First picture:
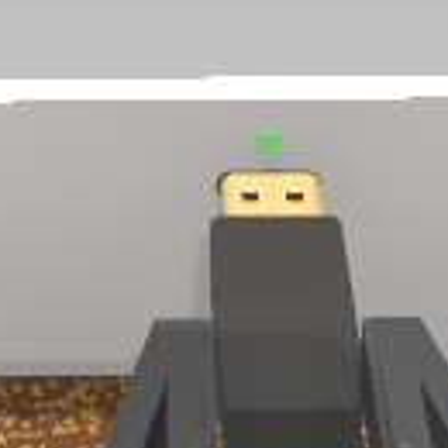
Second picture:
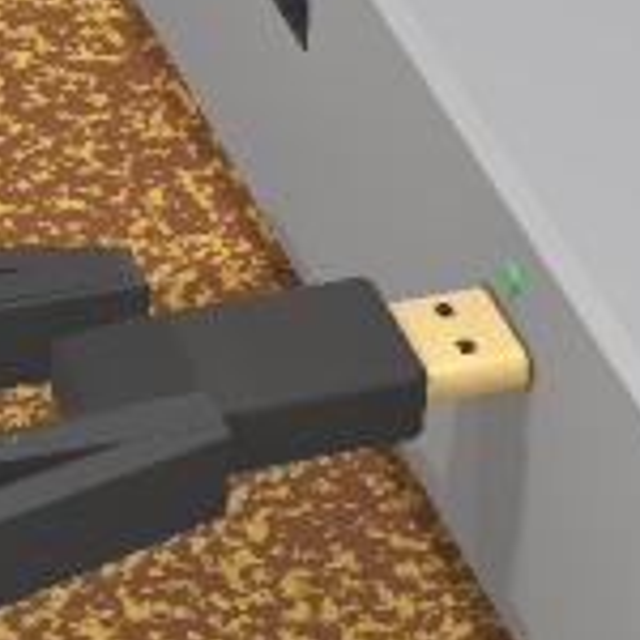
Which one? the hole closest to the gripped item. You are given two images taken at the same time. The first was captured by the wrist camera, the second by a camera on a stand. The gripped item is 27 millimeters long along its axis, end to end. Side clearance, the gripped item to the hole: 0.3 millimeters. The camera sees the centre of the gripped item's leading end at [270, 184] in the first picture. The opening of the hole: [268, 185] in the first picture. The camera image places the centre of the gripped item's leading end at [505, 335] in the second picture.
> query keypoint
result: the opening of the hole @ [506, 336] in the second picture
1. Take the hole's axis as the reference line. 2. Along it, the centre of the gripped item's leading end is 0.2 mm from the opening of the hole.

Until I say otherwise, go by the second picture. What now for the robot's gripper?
It's lined up and straight, so guide it straight in.
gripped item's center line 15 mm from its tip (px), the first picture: [281, 310]
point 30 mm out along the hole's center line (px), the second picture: [27, 424]
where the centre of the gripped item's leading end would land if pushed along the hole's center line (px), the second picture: [507, 335]
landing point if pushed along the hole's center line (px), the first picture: [269, 183]
